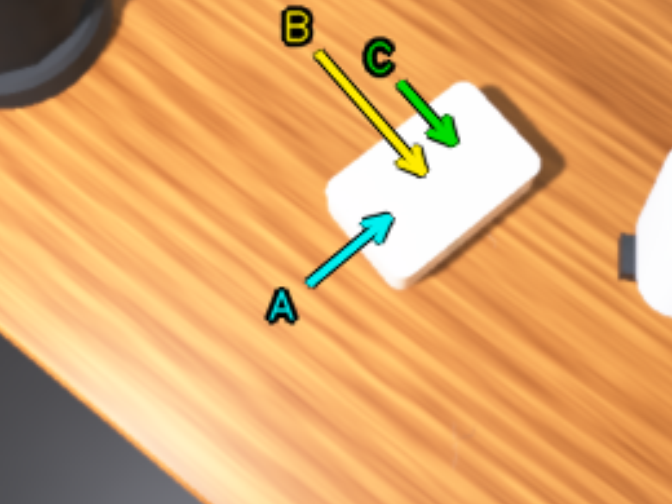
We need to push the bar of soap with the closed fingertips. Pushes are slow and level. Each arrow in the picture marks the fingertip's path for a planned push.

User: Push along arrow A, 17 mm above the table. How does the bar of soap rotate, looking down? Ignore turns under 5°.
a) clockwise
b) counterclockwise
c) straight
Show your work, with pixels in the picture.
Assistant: The push goes from [310, 282] to [387, 218].
In the picture, it goes mostly right.
The center of mass is at [432, 185]. Projected to the push's height, it's at [433, 180].
The push's line passes through the center of mass.
Pushing right, through the center of mass, slides it with almost no turn.
Answer: c
